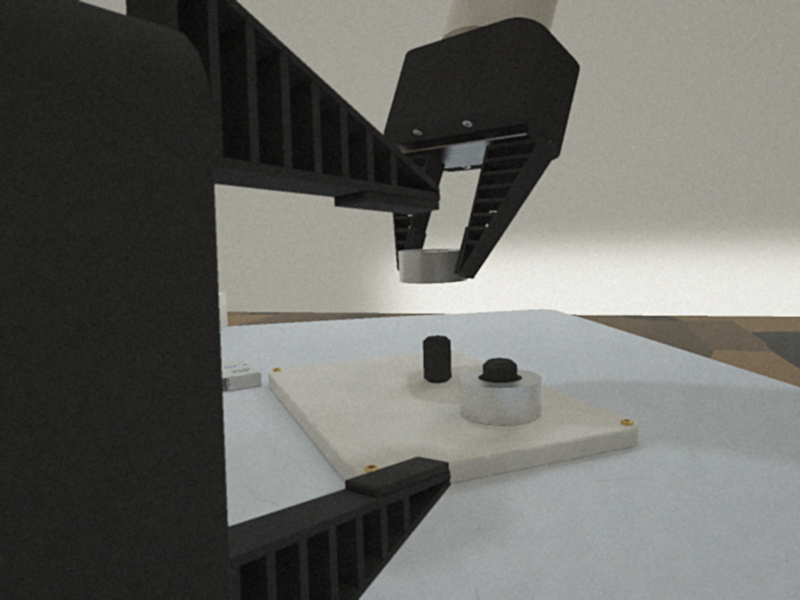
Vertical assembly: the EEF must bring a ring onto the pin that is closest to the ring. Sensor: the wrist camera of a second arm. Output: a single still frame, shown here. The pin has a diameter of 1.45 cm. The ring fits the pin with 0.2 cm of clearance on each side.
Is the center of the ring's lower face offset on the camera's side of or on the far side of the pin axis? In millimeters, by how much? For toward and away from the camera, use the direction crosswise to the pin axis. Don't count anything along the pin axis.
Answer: Can't tell exactly from this view: probably between 5 mm to the camera's side and 7 mm to the far side. I'd look again from closer, or from another side.

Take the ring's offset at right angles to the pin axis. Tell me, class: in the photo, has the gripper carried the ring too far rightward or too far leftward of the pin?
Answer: It has carried it too far leftward.

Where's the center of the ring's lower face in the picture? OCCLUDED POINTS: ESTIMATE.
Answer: (433,280)

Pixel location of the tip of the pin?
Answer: (436,337)

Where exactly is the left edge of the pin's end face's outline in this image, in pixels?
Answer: (426,337)

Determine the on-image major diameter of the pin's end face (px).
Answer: 21 px

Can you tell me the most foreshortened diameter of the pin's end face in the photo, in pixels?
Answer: 4 px

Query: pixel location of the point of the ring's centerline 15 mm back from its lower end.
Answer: (432,250)

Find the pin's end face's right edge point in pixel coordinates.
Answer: (447,336)

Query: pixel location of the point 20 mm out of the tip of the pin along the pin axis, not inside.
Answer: (435,298)

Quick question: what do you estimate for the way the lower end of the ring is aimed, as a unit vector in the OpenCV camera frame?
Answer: [0.03, 0.99, 0.12]

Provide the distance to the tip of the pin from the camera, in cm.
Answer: 32.4 cm

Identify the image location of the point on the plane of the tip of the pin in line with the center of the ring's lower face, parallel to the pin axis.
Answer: (435,337)
